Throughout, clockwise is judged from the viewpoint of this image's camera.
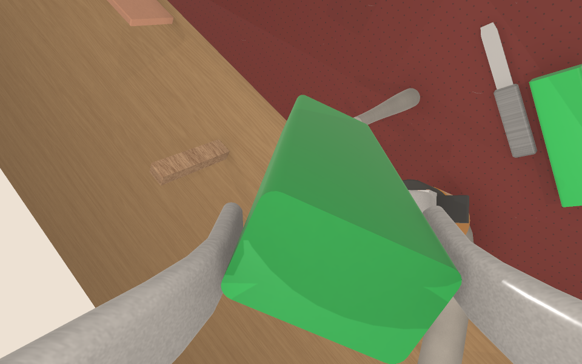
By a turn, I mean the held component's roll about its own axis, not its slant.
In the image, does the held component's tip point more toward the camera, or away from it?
Away
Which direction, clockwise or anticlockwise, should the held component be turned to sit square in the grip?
Anticlockwise
